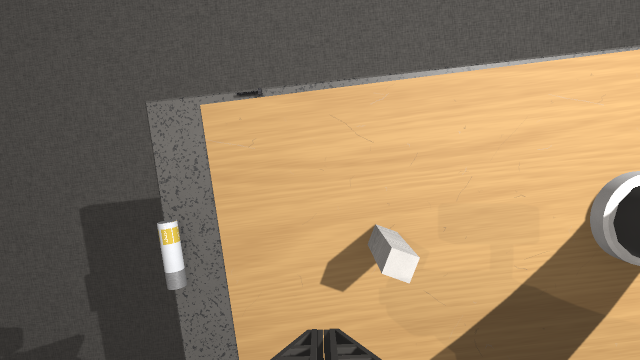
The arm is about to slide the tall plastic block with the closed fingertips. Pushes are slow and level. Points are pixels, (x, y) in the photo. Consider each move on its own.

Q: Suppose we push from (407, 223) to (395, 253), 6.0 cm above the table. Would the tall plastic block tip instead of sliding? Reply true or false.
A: true

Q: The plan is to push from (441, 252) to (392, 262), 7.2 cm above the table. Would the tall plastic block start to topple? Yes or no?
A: Yes
